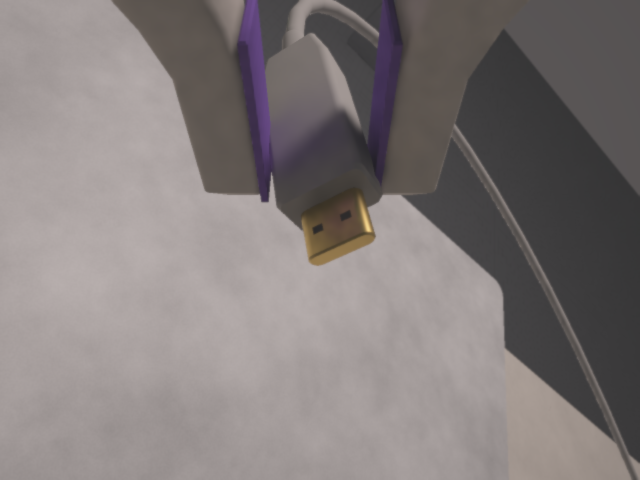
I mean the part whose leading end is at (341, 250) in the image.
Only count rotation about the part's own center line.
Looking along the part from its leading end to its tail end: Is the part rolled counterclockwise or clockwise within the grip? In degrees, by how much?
29.1° counterclockwise

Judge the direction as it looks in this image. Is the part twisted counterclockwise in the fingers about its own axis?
Yes
